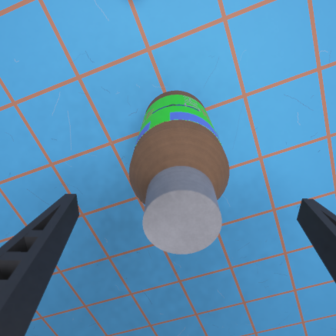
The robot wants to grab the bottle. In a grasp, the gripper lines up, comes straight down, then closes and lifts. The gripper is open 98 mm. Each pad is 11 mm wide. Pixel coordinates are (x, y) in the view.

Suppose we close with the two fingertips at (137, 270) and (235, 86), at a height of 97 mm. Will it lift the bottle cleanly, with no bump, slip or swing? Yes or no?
Yes
